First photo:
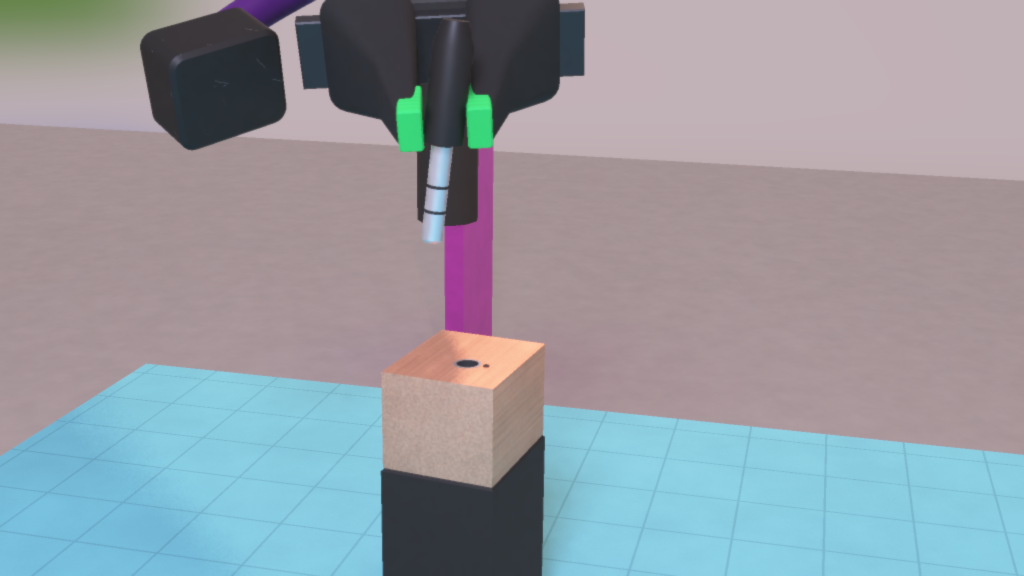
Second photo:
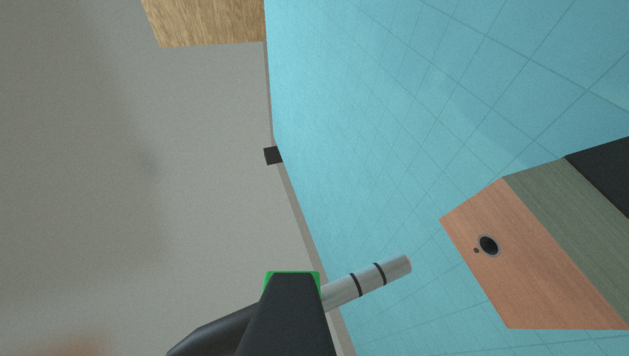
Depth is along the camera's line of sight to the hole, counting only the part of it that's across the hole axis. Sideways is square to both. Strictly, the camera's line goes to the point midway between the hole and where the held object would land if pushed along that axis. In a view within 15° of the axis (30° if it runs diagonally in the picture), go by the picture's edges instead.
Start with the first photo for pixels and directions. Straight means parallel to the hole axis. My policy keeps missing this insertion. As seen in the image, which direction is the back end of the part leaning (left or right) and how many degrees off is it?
Right, 6 degrees
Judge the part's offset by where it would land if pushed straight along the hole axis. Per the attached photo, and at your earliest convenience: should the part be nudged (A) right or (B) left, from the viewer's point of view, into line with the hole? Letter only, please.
A
